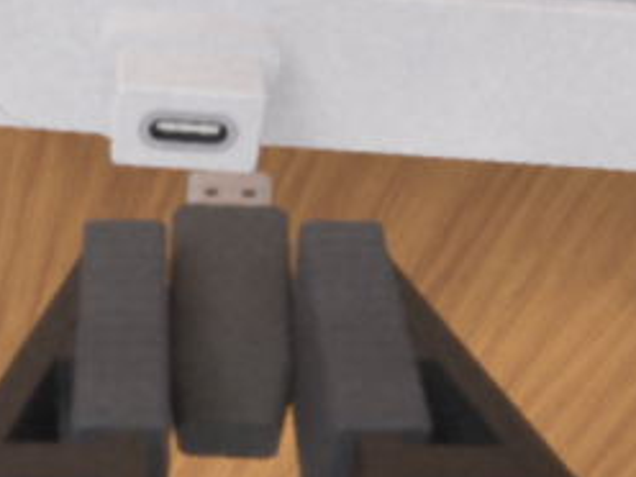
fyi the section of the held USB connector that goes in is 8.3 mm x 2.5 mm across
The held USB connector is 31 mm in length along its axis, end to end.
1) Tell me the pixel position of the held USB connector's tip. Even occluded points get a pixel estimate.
(229, 178)
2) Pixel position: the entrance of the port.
(188, 131)
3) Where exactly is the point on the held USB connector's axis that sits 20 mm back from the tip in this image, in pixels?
(229, 334)
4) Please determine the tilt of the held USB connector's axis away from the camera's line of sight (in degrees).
45
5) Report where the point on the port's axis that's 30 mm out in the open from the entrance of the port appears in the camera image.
(198, 323)
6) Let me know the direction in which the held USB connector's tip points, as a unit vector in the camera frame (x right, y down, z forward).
[0.05, -0.78, 0.63]
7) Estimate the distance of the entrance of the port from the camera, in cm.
12.4 cm
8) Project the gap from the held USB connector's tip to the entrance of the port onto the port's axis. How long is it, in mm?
10 mm
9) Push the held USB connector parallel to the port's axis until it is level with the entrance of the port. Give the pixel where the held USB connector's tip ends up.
(224, 123)
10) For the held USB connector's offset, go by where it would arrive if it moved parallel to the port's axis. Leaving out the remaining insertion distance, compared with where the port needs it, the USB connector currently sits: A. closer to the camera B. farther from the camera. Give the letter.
A
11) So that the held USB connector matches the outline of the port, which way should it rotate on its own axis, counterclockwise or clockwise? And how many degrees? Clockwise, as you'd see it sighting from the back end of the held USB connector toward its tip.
5° clockwise
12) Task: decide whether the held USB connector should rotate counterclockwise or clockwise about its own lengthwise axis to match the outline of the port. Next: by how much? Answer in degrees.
5° clockwise
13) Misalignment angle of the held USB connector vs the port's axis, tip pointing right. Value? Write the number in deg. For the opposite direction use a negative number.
4
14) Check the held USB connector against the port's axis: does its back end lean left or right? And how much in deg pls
4° left
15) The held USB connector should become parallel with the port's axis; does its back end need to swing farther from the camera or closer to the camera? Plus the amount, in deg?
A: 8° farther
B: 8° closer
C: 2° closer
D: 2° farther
B
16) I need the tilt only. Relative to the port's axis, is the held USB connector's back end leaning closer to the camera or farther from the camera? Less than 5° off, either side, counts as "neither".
farther
